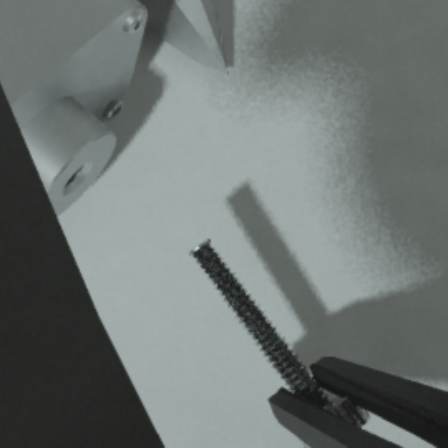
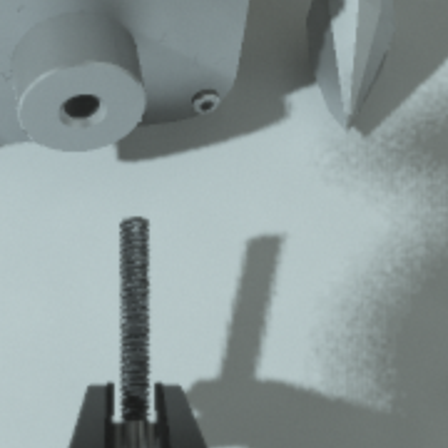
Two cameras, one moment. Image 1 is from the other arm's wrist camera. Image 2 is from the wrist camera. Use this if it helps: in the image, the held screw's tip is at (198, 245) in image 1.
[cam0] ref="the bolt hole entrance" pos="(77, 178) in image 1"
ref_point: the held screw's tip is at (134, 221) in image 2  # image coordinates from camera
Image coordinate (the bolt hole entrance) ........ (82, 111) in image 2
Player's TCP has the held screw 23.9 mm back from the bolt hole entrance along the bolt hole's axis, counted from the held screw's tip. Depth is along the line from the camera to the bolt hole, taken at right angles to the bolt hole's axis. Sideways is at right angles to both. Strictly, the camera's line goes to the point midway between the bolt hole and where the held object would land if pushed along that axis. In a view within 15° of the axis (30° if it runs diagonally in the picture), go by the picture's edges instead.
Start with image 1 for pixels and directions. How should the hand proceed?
Tilt the held screw's rear end 13° up in the image and 8° towards the camera, pivoting on its leading end. Move the held screw 5.3 mm down in the image and 1.1 mm towards the camera. Then guide it straight in.
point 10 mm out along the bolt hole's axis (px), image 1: (118, 214)
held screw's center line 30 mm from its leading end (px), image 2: (135, 408)
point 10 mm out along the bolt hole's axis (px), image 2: (90, 159)
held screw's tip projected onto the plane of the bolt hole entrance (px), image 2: (112, 102)
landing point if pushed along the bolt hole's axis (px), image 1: (97, 158)

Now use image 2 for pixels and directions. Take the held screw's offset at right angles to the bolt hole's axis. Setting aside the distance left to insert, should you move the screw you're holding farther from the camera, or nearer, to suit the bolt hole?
Farther
